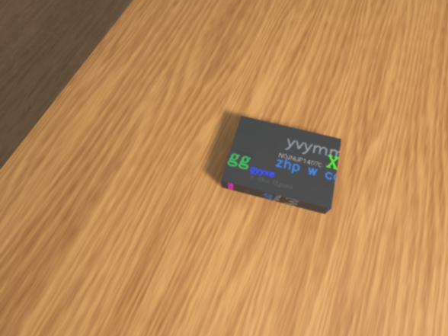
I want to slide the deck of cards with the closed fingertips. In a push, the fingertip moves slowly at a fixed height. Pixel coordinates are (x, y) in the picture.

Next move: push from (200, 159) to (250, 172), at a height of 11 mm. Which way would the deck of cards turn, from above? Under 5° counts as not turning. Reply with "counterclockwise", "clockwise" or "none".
counterclockwise
